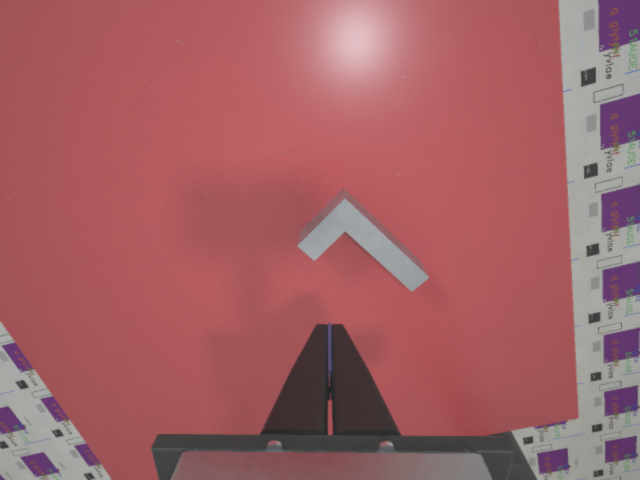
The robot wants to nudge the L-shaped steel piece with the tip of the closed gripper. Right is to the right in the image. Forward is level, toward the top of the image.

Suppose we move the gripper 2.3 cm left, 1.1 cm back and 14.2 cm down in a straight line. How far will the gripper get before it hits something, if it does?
About 11.5 cm
